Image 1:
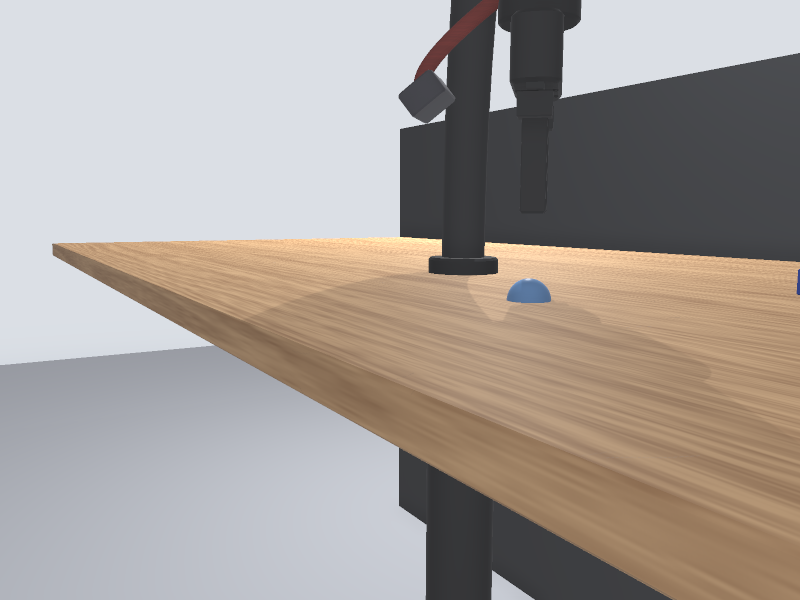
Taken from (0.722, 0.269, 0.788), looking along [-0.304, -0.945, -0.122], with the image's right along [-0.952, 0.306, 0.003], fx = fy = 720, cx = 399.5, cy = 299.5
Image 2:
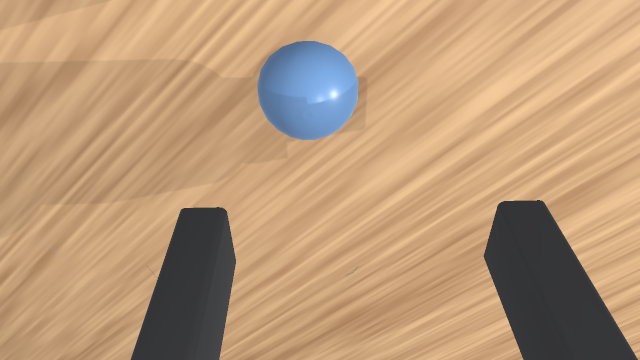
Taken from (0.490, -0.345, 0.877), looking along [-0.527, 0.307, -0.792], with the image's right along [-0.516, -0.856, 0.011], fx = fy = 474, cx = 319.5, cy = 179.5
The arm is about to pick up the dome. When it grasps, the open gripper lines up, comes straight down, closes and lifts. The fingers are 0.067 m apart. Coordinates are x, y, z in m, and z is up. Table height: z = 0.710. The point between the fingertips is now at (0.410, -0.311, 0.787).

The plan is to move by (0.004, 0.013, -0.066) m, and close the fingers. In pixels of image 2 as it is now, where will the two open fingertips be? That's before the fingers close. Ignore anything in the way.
(220, 116) and (399, 112)

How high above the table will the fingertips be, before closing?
0.011 m

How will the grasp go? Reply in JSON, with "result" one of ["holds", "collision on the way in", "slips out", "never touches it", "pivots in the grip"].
{"result": "slips out"}

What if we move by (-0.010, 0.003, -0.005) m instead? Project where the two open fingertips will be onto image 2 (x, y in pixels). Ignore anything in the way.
(247, 245) and (483, 239)

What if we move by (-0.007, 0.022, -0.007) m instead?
(192, 260) and (418, 255)

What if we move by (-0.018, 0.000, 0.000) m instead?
(271, 272) and (509, 266)

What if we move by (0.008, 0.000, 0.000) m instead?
(214, 213) and (477, 207)
